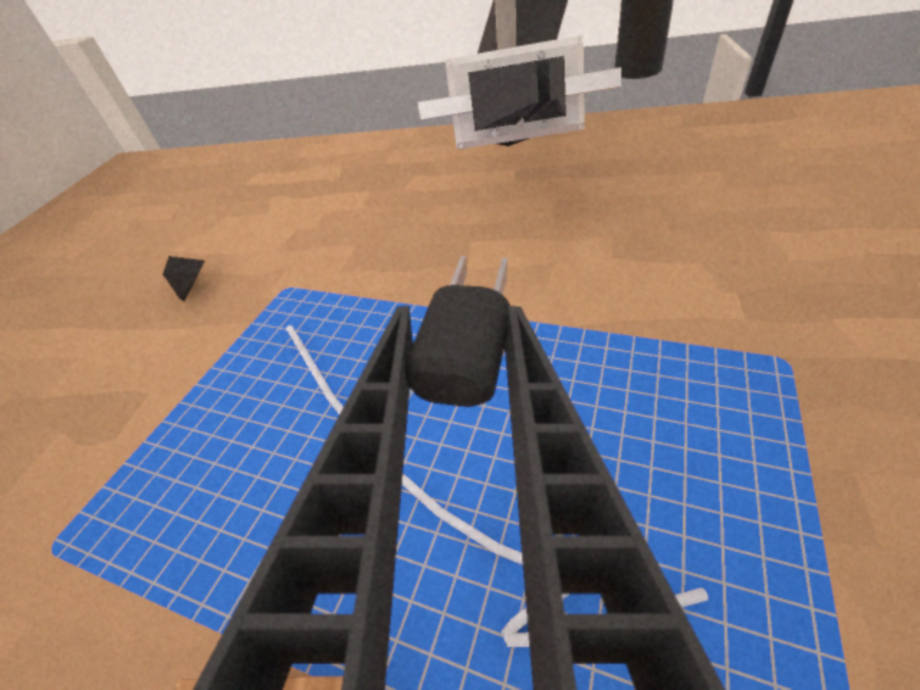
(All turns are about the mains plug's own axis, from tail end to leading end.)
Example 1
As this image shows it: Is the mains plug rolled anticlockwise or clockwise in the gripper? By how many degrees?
6 degrees anticlockwise
